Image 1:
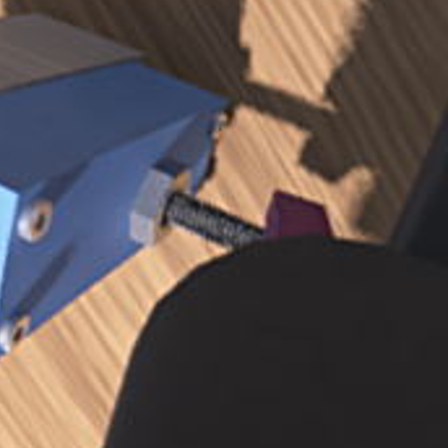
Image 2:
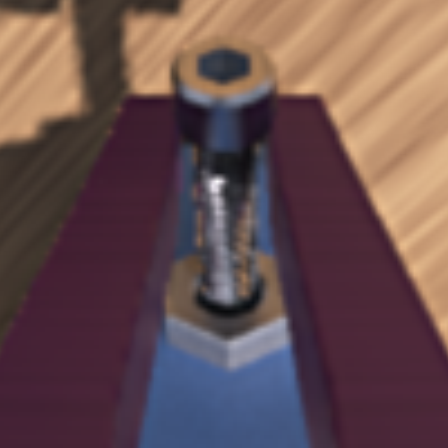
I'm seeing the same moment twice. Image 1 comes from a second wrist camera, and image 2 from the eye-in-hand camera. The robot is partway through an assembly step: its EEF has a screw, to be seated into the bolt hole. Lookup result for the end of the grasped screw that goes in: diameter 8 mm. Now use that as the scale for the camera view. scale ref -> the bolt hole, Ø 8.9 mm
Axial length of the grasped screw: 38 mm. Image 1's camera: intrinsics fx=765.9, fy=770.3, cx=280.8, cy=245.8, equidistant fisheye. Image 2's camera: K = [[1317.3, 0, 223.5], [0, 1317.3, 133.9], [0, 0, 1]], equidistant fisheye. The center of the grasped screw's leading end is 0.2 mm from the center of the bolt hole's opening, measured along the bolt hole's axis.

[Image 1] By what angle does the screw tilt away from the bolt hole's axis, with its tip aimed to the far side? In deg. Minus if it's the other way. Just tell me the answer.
1.1
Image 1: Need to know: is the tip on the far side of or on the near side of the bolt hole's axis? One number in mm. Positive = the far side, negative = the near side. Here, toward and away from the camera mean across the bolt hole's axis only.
0.8
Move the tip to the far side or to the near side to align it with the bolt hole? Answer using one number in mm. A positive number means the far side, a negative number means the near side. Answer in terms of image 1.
-0.8
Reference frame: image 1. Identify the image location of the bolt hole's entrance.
[172, 207]
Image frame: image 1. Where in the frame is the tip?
[174, 206]
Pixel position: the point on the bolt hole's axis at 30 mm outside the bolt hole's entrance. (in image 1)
[299, 265]
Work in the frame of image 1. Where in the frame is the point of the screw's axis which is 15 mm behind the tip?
[237, 234]
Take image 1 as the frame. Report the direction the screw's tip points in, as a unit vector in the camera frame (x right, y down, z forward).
[-0.90, -0.40, 0.15]
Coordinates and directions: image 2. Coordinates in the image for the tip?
[228, 282]
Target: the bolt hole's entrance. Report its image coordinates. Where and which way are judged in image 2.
[229, 289]
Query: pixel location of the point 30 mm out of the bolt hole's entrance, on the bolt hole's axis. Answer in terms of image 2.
[227, 121]
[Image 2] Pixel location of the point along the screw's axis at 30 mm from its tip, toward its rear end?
[224, 118]
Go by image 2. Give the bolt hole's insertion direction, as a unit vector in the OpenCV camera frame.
[0.01, 0.74, 0.67]
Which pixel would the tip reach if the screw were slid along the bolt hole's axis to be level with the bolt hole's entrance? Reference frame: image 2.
[228, 284]
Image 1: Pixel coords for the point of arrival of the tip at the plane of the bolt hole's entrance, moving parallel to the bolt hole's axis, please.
[174, 206]
